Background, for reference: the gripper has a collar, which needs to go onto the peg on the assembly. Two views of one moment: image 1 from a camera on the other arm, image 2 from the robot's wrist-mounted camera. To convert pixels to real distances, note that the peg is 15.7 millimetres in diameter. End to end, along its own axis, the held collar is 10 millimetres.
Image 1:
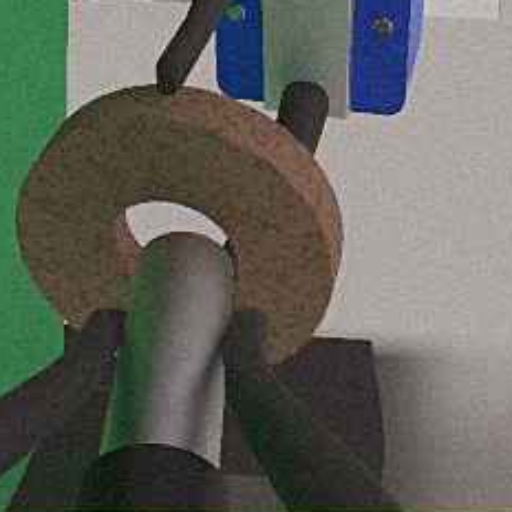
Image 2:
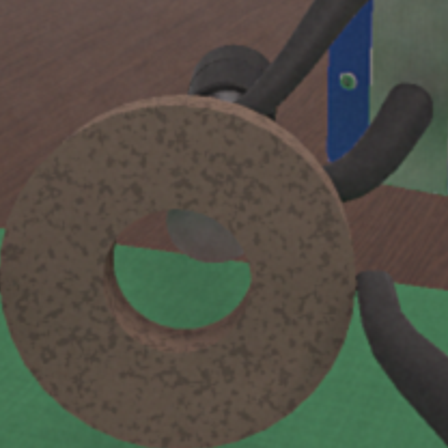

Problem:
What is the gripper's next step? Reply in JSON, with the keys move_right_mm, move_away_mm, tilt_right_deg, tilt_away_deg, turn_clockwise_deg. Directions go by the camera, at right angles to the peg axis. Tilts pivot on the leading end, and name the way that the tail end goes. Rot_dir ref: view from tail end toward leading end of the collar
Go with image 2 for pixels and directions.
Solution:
{"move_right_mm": 3.5, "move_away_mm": -3.9, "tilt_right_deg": 2, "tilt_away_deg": 11, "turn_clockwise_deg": 0}
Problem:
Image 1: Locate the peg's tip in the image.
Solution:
(184, 270)
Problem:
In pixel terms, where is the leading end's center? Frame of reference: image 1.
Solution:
(171, 257)
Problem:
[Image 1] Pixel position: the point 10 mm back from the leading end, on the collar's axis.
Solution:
(187, 222)
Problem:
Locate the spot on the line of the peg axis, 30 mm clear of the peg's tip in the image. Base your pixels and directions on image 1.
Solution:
(198, 163)
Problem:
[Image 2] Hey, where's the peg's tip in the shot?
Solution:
(212, 222)
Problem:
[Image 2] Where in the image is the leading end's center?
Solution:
(183, 261)
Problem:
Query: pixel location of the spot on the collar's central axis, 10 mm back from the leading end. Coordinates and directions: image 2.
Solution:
(177, 280)
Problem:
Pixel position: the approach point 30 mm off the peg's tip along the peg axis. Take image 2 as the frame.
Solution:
(197, 315)
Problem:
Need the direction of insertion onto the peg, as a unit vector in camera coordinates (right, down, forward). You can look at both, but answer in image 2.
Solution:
[0.02, -0.34, 0.94]
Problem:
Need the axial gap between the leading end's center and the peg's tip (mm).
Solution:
8 mm
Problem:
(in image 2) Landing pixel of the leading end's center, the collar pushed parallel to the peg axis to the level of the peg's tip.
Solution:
(188, 238)
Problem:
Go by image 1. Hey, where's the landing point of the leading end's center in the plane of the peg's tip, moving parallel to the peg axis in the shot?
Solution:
(166, 290)
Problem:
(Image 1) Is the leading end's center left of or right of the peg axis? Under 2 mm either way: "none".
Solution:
left
